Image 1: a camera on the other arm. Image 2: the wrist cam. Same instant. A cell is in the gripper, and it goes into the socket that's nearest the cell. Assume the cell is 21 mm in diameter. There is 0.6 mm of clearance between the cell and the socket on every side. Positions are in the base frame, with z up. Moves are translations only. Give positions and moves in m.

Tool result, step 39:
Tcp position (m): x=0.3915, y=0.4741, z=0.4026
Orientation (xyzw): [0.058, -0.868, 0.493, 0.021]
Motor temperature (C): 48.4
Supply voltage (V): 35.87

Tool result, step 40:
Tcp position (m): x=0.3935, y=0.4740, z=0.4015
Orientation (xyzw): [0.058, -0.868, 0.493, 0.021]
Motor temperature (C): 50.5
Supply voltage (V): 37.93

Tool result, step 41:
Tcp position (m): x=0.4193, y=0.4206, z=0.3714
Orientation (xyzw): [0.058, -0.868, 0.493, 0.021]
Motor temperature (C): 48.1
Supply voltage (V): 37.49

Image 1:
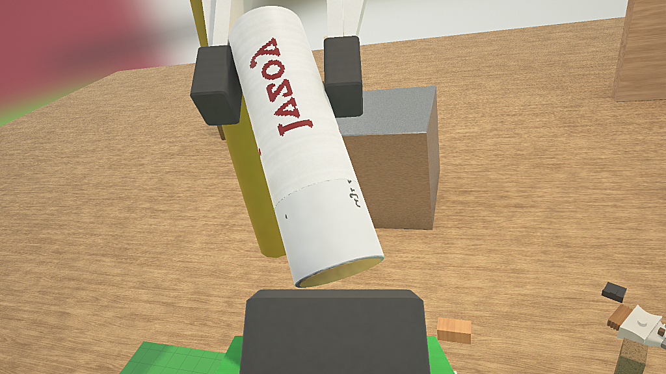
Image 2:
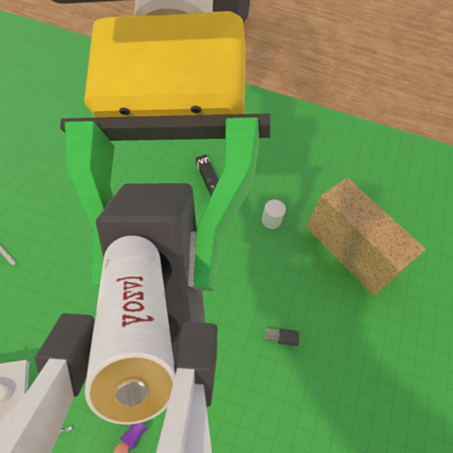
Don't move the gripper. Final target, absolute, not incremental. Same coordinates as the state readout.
x=0.4193, y=0.4206, z=0.3714
